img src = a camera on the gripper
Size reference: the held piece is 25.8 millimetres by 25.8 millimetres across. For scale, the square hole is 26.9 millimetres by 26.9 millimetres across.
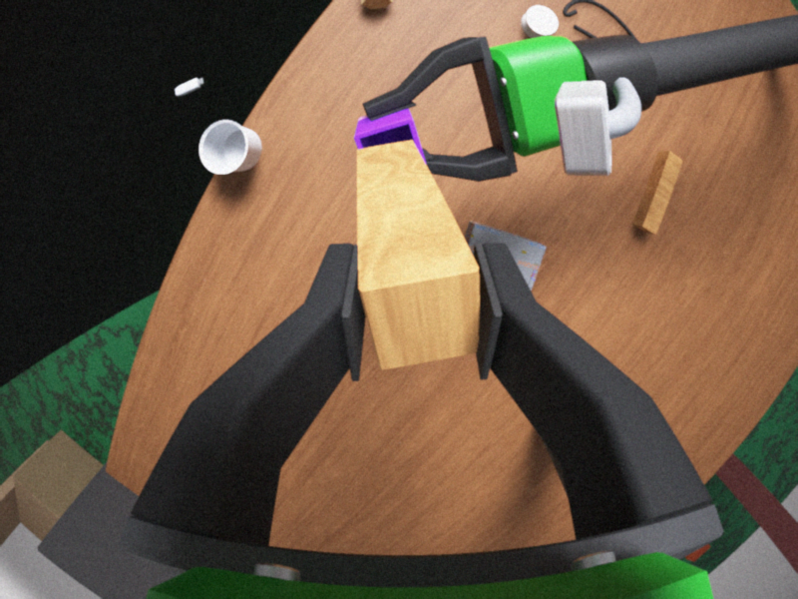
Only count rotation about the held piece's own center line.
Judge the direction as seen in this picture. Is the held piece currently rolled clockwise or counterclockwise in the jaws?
counterclockwise
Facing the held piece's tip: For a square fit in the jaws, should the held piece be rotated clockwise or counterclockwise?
counterclockwise
